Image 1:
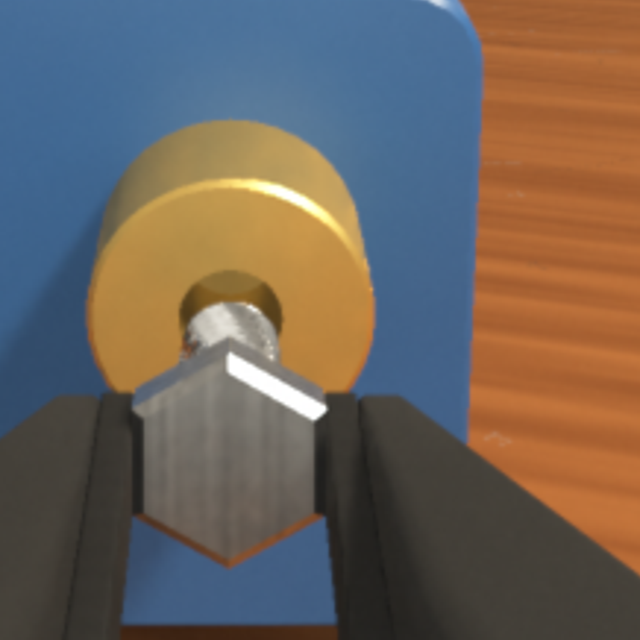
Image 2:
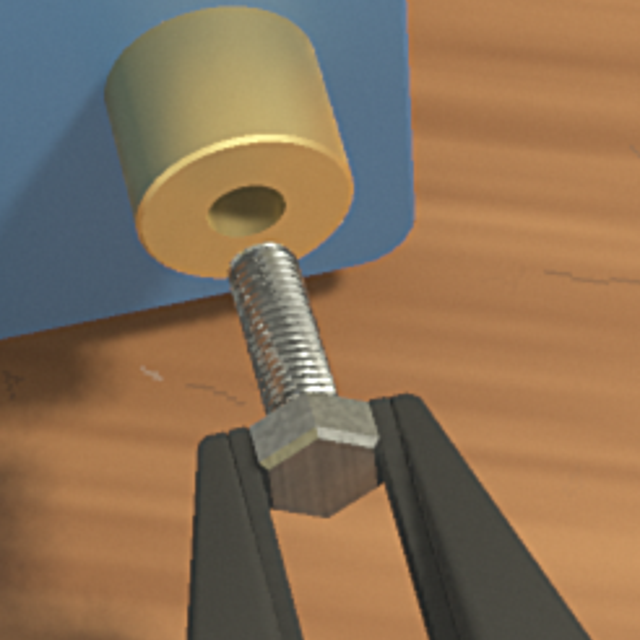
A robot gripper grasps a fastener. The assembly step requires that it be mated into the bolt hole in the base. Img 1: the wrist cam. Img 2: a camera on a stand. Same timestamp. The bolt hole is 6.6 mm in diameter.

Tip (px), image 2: (262, 267)
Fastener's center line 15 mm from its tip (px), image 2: (299, 397)
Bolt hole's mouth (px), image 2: (246, 211)
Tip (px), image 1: (230, 347)
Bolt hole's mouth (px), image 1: (230, 319)
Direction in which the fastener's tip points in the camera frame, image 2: [-0.25, -0.71, 0.66]
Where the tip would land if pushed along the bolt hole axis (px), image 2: (245, 206)
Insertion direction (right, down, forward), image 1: [0.00, -0.32, 0.95]

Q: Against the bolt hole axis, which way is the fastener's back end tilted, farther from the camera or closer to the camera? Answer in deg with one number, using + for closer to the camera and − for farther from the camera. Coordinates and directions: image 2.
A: +8

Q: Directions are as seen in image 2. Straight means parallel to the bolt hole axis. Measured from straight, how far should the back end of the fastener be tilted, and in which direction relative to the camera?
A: 8°, away from the camera

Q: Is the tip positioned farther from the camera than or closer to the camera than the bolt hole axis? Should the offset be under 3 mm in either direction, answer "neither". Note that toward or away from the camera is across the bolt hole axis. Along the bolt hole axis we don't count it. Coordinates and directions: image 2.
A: neither
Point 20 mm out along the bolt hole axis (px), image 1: (230, 453)
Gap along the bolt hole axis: 6.5 mm
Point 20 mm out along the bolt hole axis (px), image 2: (299, 403)
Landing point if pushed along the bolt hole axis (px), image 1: (230, 309)
